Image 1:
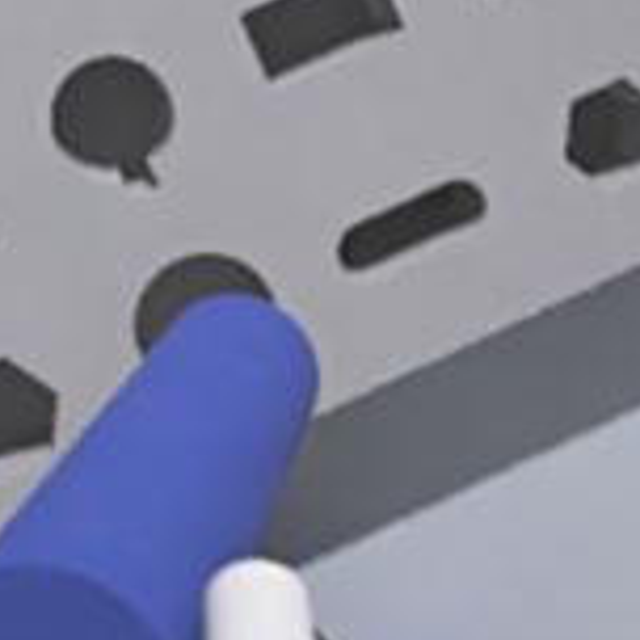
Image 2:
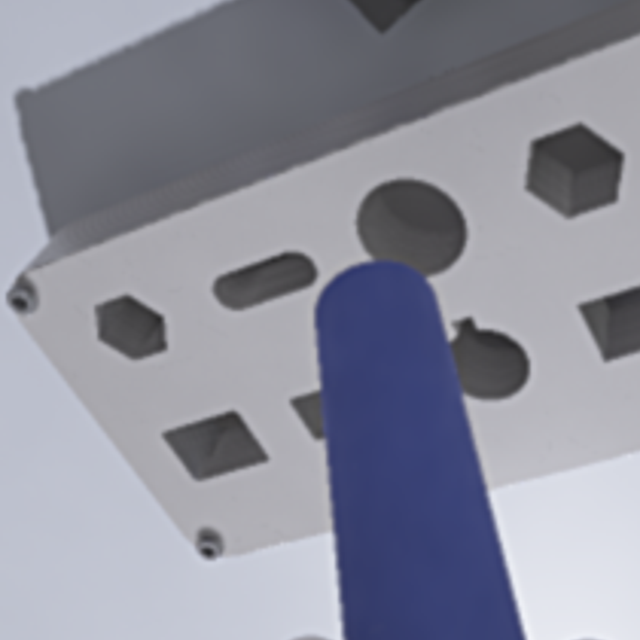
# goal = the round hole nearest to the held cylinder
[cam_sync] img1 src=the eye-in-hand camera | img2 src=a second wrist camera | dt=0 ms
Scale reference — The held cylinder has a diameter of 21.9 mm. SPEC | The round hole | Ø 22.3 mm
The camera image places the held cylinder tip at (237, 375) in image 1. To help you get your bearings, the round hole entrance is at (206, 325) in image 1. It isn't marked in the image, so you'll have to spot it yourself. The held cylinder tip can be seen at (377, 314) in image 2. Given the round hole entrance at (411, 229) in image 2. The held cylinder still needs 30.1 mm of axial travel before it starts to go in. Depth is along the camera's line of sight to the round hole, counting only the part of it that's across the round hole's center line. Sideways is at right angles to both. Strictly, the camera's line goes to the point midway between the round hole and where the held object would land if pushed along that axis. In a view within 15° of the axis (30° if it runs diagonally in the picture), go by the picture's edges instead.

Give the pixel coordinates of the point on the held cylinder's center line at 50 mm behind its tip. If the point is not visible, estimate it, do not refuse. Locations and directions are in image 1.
(159, 506)
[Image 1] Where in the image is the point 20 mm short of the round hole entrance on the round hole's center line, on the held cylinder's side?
(225, 357)
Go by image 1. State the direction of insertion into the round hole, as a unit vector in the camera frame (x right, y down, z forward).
[-0.08, -0.09, 0.99]
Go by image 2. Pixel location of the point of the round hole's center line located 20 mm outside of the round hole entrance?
(389, 283)
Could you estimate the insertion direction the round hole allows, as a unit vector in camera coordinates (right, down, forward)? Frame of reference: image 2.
[0.14, -0.54, 0.83]
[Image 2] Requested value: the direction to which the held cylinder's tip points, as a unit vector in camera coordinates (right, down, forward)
[-0.17, -0.52, 0.84]
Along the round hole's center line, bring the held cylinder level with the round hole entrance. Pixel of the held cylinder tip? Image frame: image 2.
(410, 230)
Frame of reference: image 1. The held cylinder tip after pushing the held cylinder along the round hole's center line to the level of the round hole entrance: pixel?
(207, 324)
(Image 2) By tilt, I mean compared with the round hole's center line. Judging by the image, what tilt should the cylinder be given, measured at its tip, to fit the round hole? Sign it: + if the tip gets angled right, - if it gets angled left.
16.3°
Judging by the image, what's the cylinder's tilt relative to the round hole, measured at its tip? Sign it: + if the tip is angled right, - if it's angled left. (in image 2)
-16.3°
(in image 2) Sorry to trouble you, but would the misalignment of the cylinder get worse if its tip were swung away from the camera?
Yes
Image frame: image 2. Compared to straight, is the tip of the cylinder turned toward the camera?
No
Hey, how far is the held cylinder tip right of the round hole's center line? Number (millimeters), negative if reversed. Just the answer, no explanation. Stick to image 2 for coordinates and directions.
-0.1
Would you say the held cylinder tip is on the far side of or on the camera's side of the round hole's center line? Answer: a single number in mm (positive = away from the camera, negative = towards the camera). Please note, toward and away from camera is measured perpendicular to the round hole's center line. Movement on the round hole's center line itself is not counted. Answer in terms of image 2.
0.2
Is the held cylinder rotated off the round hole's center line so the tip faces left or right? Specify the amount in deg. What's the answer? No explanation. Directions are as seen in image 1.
Right, 15.9°
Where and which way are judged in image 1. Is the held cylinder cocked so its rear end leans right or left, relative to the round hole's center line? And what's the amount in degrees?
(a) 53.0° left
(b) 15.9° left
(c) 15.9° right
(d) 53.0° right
b
